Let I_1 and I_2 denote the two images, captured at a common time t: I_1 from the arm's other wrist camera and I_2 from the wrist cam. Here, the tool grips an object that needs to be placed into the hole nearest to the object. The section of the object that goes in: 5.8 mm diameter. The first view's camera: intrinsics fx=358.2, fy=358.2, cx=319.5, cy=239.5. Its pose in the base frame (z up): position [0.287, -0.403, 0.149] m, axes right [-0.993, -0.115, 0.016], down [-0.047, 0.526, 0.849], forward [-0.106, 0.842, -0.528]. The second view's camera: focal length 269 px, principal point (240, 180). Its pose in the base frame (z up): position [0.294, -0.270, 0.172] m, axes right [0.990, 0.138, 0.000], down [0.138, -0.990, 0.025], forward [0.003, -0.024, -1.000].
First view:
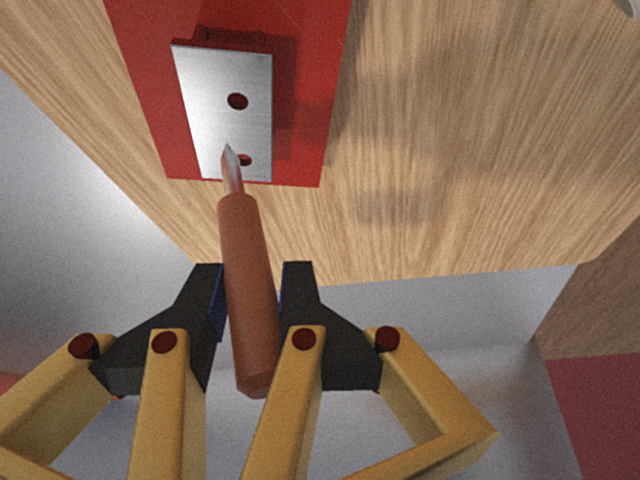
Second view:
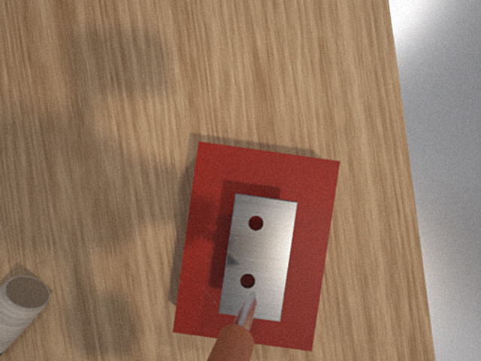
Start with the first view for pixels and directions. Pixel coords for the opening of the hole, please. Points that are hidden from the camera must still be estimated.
(237, 101)
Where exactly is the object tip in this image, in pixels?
(226, 143)
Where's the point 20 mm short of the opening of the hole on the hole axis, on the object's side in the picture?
(231, 142)
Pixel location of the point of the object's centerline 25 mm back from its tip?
(235, 196)
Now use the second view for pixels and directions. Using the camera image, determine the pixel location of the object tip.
(254, 292)
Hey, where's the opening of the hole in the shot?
(247, 281)
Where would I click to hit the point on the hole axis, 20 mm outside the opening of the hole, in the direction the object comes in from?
(249, 300)
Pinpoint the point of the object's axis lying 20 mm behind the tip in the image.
(243, 322)
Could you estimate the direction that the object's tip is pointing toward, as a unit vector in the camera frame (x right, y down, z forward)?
[0.24, -0.12, 0.96]
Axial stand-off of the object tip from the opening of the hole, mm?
18 mm
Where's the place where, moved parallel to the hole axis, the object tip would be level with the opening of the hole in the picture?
(252, 276)
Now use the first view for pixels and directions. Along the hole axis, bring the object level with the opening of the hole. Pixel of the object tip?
(233, 107)
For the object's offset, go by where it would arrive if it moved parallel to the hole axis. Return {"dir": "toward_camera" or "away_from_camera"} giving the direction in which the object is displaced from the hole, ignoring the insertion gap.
{"dir": "away_from_camera"}
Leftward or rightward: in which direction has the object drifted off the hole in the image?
Leftward
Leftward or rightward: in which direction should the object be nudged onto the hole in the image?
Rightward
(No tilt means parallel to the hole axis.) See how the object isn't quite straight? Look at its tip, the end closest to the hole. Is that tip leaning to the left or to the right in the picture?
Left
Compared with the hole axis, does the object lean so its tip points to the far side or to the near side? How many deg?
10° to the far side
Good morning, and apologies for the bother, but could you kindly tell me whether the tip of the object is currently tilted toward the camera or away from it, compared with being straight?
Away
